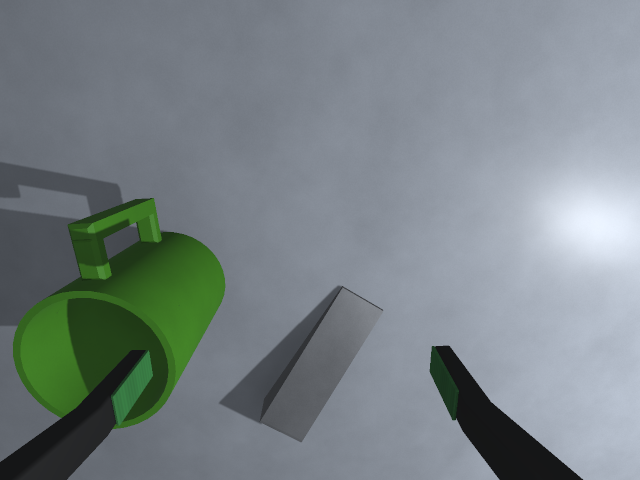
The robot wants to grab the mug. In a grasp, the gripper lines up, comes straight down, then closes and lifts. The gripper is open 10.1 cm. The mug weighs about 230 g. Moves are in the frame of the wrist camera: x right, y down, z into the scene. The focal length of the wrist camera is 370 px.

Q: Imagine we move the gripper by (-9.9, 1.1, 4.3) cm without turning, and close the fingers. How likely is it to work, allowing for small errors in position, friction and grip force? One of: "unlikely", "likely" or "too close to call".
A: too close to call

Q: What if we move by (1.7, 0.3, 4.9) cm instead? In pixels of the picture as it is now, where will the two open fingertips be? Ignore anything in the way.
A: (231, 335) and (435, 332)

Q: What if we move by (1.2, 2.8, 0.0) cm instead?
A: (184, 439) and (463, 435)

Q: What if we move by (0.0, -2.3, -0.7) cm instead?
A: (142, 301) and (436, 297)

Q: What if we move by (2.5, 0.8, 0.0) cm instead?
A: (221, 385) and (500, 381)
